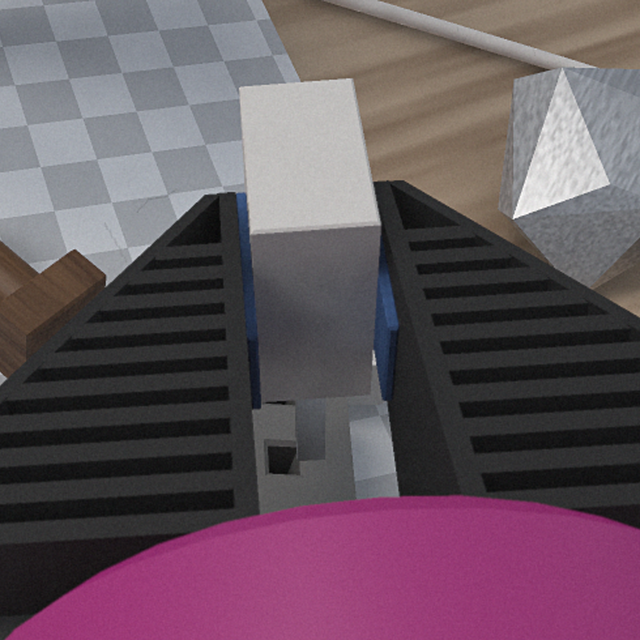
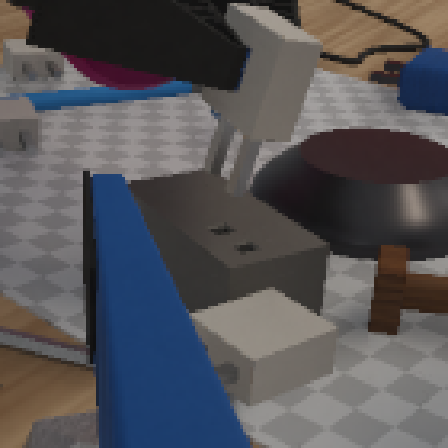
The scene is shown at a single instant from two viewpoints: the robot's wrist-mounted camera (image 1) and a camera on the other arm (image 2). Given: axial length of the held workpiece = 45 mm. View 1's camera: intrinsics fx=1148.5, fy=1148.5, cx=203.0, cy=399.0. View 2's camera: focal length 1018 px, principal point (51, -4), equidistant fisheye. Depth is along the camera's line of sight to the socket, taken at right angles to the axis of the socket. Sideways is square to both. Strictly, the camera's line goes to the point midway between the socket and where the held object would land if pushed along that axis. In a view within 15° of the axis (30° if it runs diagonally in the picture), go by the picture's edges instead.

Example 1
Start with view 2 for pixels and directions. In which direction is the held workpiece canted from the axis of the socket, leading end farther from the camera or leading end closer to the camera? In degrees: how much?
0.5° farther
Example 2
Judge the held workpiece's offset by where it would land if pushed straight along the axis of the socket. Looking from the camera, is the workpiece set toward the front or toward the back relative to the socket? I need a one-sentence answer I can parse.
It is set toward the back.
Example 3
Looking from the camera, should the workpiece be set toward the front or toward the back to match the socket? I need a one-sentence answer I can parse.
It should be set toward the front.
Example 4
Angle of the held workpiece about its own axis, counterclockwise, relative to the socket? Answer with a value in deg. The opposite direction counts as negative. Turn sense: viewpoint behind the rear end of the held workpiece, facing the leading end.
0.6
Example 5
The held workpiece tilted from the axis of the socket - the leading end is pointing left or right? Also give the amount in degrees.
14.4° left
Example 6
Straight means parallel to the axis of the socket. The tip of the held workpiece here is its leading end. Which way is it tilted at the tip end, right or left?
left
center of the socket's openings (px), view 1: (282, 422)
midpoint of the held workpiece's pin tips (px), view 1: (306, 414)
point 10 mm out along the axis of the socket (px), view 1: (296, 387)
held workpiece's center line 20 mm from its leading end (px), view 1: (305, 312)
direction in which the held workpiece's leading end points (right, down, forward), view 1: [0.07, 0.64, 0.76]
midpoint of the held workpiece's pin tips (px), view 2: (222, 182)
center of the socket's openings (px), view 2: (233, 237)
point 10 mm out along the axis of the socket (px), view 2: (235, 202)
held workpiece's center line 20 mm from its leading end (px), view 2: (245, 113)
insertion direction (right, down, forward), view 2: [-0.01, 0.98, 0.20]
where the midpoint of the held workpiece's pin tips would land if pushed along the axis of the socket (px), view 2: (219, 228)
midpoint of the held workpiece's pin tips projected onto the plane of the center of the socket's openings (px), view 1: (287, 461)
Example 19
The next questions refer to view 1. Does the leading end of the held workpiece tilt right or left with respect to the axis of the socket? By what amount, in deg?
14.0° right
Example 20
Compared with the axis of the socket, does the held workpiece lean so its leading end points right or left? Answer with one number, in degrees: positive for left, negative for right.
-14.0
